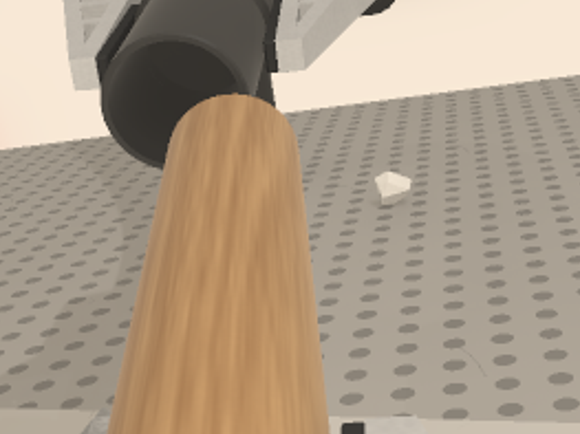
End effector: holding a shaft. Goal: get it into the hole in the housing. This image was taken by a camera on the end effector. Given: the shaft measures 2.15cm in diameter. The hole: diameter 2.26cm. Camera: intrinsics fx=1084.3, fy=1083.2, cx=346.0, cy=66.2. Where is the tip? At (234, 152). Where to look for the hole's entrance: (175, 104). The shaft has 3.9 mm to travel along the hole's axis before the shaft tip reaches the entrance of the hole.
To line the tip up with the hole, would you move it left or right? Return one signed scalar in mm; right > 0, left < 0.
-11.8
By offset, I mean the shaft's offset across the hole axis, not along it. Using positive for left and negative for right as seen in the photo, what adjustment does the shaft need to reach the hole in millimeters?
+11.8 mm
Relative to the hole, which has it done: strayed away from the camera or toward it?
away
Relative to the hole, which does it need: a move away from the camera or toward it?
toward
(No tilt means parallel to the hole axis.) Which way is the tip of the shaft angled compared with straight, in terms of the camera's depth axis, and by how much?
Away from the camera, 5°
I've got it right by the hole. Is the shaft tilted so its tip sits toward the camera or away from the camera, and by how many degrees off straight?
Tip away from the camera, 5°
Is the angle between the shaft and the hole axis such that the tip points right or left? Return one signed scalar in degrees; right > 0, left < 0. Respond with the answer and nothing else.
-4
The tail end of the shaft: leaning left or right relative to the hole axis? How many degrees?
Right, 4 degrees
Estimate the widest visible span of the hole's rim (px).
135 px
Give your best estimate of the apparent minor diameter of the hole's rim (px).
122 px
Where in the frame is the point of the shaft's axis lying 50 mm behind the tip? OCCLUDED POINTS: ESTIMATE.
(226, 297)
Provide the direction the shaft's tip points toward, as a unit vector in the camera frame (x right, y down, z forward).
[-0.08, -0.28, 0.96]
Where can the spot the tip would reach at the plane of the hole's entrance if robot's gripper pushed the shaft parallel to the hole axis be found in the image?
(236, 142)
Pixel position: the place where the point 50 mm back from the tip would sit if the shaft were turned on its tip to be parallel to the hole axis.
(190, 321)
